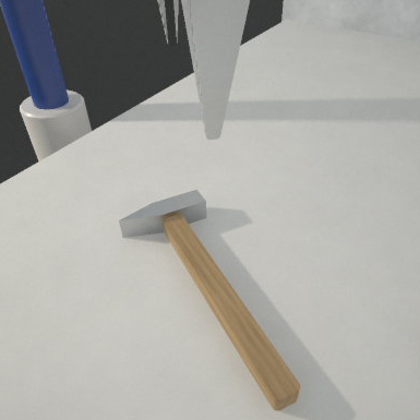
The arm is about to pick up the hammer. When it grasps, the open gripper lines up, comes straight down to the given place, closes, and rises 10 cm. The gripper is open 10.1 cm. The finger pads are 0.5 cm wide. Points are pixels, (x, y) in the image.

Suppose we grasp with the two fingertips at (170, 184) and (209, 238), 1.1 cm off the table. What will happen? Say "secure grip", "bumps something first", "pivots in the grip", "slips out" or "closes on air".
secure grip
